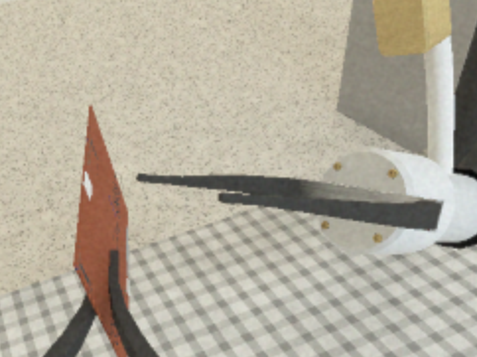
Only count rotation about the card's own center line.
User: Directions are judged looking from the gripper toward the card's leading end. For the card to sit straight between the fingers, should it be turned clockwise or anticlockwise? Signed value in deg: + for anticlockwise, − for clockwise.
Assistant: -15

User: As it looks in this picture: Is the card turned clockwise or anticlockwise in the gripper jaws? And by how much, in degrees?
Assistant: Anticlockwise, 15°

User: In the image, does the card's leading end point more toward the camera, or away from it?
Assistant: Away
